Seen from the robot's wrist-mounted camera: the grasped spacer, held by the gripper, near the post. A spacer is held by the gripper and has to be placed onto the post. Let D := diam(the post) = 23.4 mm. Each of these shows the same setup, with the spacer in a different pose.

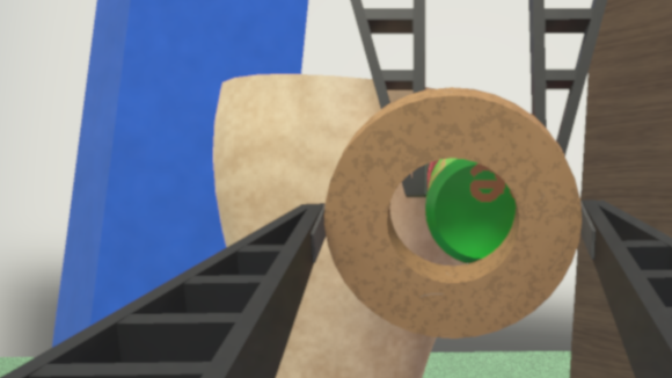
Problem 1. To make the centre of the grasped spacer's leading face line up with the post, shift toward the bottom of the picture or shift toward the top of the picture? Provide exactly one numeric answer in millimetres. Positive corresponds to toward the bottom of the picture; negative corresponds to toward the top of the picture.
2
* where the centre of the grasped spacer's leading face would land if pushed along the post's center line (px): [453, 202]

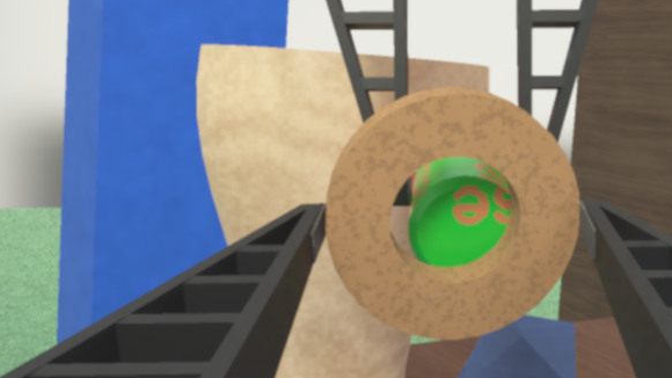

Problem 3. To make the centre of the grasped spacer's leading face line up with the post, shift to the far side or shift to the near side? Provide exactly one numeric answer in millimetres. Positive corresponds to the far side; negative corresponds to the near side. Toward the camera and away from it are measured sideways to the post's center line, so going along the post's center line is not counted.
7
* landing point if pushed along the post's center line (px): [449, 202]

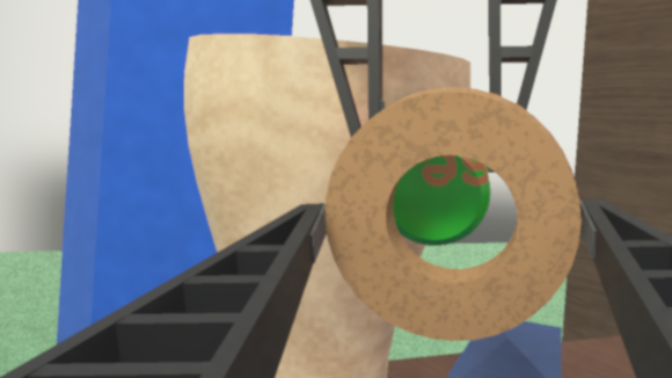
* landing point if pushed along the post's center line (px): [455, 195]

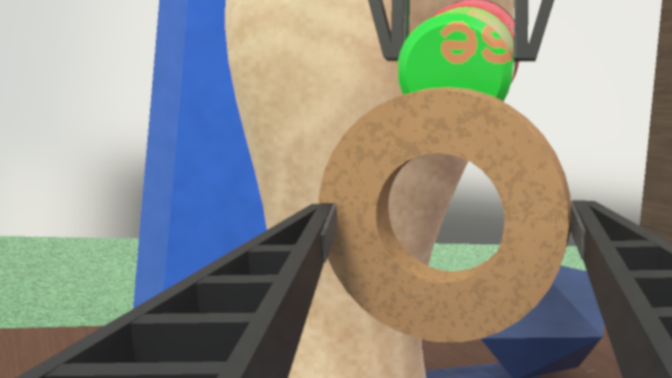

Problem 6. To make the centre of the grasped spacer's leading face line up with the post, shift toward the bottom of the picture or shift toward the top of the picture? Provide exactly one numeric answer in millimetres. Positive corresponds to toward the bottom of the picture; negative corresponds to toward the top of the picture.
-26
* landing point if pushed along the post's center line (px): [453, 197]

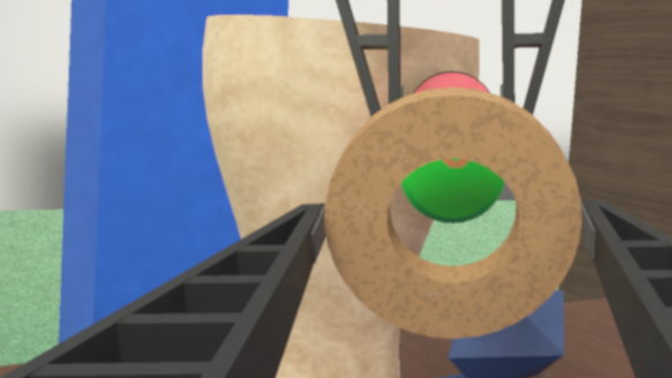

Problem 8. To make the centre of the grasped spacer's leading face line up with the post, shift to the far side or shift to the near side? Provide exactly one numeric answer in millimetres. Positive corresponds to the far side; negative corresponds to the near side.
0
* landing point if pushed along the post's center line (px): [452, 176]

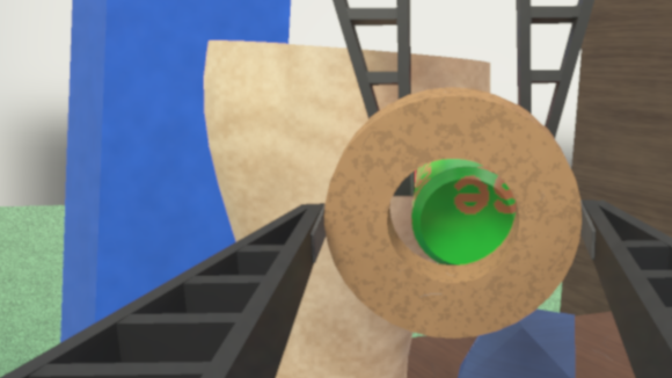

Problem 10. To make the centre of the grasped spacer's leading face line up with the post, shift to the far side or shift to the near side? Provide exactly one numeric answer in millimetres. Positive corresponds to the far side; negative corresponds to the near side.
7
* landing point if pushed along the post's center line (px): [453, 191]
